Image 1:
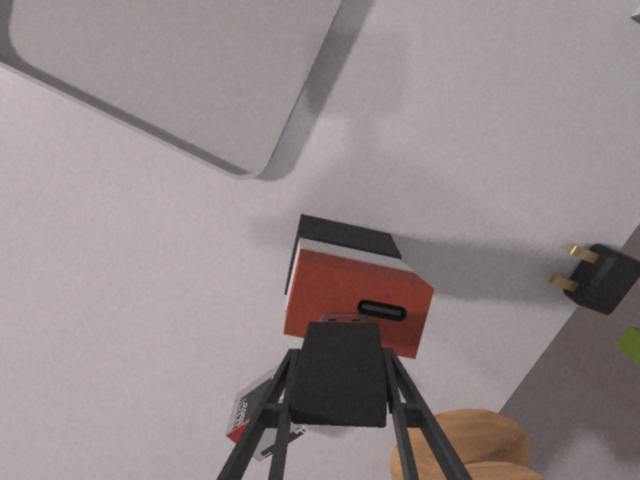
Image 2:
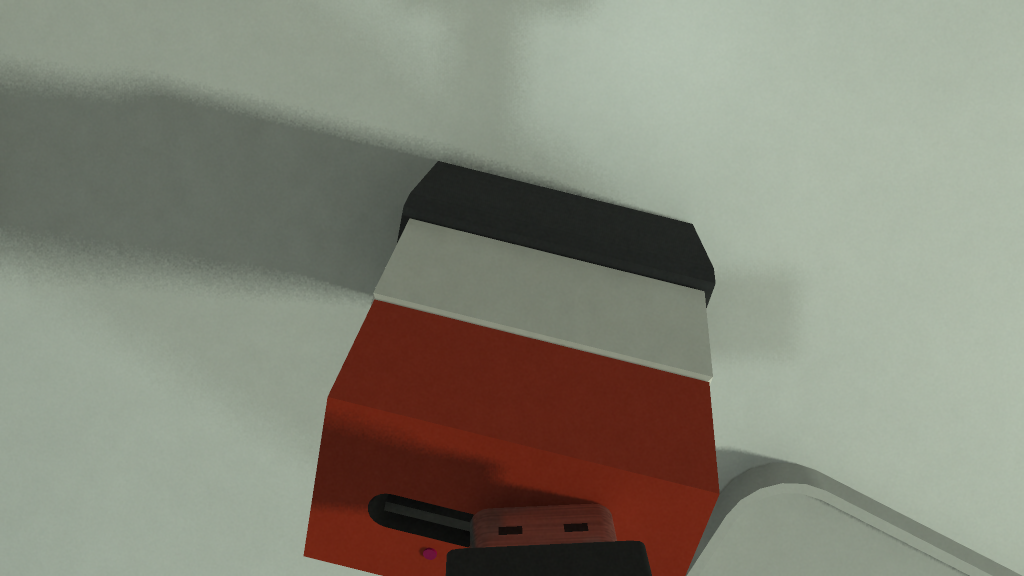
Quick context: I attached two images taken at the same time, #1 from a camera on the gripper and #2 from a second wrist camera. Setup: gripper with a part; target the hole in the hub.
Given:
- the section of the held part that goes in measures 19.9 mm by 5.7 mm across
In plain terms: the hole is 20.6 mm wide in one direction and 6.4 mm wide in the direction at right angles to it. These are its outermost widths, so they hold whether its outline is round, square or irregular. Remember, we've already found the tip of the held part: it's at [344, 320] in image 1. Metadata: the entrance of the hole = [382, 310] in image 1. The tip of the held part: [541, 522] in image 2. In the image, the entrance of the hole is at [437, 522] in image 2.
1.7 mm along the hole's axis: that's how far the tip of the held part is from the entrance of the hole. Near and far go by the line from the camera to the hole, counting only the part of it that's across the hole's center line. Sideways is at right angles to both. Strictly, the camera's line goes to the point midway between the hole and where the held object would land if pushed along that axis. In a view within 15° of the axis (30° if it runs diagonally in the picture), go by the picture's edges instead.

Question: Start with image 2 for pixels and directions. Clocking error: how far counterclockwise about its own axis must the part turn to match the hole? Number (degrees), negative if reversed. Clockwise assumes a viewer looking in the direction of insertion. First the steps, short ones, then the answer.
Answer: Across its leading end, its midline runs from [470, 525] to [611, 518]
Matched to the hole, that would run from [472, 510] to [609, 533]
So it's rolled about 14° counterclockwise
Final answer: -14
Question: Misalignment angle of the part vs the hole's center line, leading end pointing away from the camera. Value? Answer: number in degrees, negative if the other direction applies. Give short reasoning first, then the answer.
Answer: Leading end at [541, 522]
10 mm back along its center line: [545, 568]
If it were straight, that would be at [534, 574]
The difference has a component of 6.6 px closer to the camera
At about 5.65 px/mm, that's 6.6 / 5.65 = 1.2 mm
Its tail end leans asin(1.2 / 10) = 7° that way, so its leading end points farther from the camera
Final answer: 7
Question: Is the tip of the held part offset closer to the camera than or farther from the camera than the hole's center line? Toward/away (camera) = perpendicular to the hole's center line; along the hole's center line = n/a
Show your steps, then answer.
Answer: Image 2: leading end at [541, 522], hole at [437, 522]
Image 1: leading end at [344, 320], hole at [382, 310]
Let g be the gap along the axis, d the offset away from image 2's camera, and s the offset to the right in image 2
s ≈ 14.4 mm
In image 2 it looks -3.7 mm out along the axis: 0.69 g + 0.73 d - 0.05 s = -3.7
In image 1 it looks -4.3 mm out along the axis: 0.4 g - 0.68 d - 0.62 s = -4.3
Solving: g = 1.8 mm, d = -5.8 mm
Final answer: Closer
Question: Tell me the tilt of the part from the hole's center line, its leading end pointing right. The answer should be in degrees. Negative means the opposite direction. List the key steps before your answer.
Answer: Leading end at [541, 522]
10 mm back along its center line: [545, 568]
If it were straight, that would be at [534, 574]
The difference has a component of 10.0 px right
At about 7.68 px/mm, that's 10.0 / 7.68 = 1.3 mm
Its tail end leans asin(1.3 / 10) = 7° that way, so its leading end points left
Final answer: -7
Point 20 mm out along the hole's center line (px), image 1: [395, 330]
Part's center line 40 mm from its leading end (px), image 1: [339, 385]
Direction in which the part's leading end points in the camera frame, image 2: [-0.03, -0.40, 0.92]
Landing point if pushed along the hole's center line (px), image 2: [542, 513]
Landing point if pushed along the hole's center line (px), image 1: [344, 318]
